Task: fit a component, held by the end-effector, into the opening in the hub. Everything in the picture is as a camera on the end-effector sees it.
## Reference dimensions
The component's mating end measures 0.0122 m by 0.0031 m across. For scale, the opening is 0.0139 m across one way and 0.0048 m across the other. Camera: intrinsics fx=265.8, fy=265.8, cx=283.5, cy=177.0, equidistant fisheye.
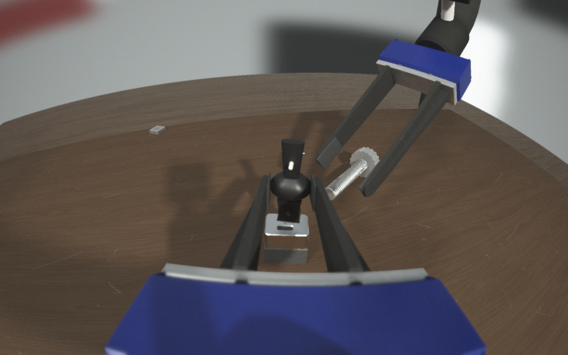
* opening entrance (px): (285, 227)
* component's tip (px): (288, 221)
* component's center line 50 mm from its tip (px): (291, 171)
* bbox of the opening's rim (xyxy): [276, 225, 293, 229]
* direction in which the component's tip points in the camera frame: [-0.03, 0.80, 0.60]
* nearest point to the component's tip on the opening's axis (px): (285, 221)
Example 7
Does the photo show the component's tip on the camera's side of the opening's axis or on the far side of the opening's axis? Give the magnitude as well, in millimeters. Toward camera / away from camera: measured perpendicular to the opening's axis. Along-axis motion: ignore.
far side, 0.2 mm
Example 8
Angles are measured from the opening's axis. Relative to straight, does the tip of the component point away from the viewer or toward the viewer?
away
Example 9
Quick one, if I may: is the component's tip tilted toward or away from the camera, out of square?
Away
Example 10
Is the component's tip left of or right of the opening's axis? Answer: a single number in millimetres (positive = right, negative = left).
2.6
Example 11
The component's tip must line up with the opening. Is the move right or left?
left
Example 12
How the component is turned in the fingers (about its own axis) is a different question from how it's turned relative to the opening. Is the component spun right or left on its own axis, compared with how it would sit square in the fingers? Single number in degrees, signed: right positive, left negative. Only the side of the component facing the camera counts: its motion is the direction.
-7
